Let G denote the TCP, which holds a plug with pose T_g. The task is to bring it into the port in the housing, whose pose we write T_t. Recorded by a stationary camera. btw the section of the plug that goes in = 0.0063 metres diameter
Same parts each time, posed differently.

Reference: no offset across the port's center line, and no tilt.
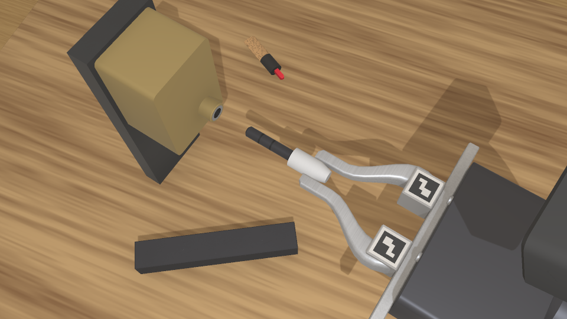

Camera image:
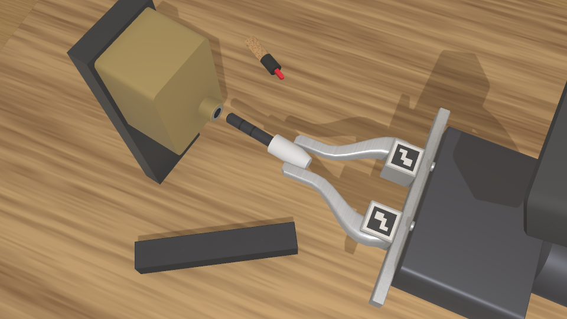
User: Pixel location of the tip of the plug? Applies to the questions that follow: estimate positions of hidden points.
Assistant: x=228, y=116

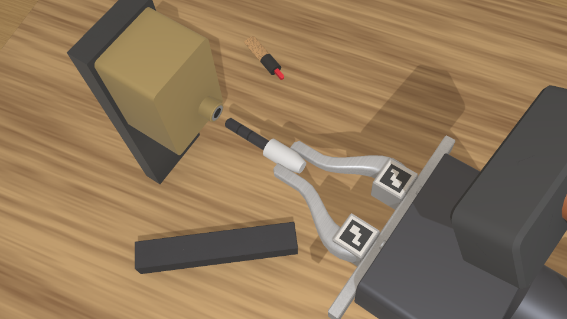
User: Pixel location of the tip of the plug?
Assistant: x=227, y=121

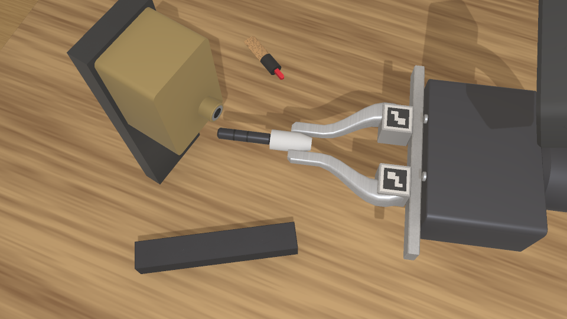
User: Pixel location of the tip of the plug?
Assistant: x=217, y=132

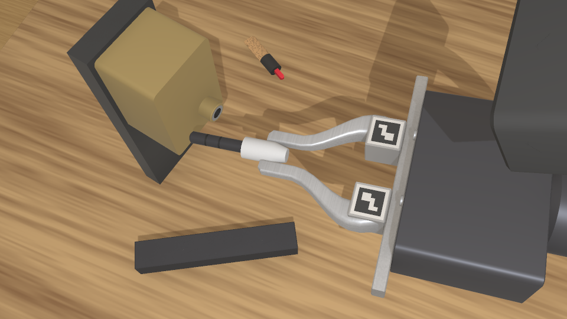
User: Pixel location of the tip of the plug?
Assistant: x=191, y=136

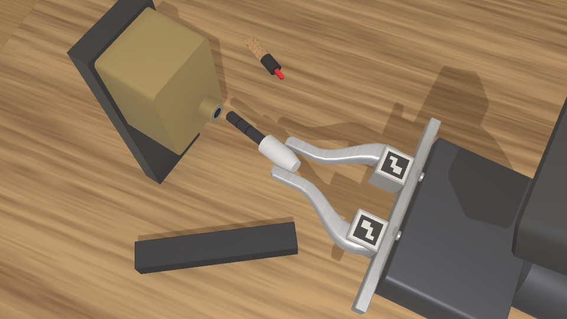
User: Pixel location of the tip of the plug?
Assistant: x=228, y=114

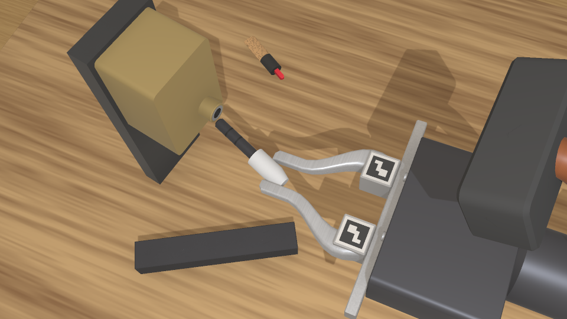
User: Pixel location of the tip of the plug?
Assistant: x=218, y=121

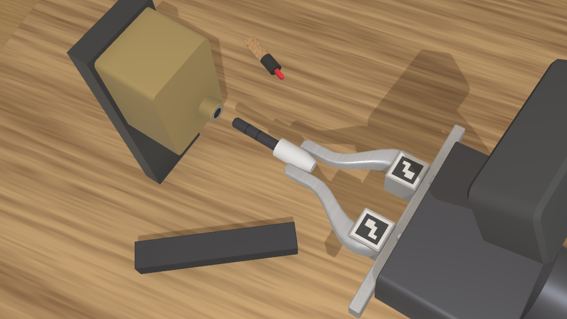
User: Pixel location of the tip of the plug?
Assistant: x=234, y=121
